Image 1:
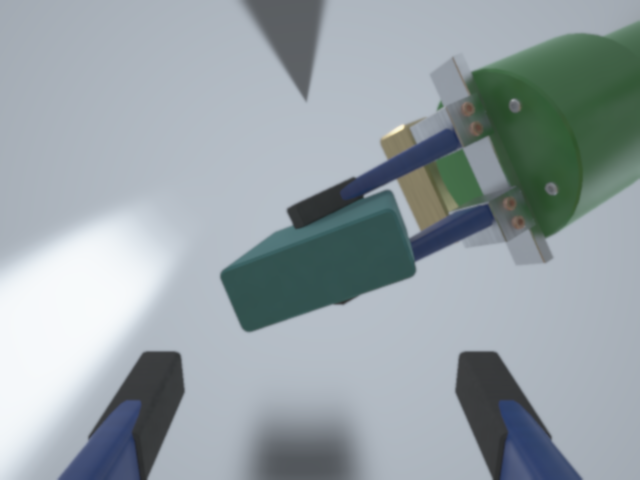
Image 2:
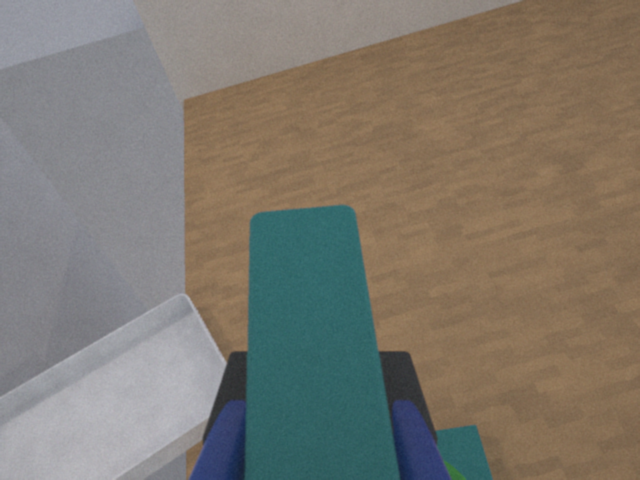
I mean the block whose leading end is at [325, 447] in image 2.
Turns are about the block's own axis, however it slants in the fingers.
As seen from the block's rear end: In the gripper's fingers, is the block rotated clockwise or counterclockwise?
counterclockwise

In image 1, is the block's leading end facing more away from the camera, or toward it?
toward

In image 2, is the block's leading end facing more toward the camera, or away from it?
away

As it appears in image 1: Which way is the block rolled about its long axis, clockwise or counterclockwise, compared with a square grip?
clockwise

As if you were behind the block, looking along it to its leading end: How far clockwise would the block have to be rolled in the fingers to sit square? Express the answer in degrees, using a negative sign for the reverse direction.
4
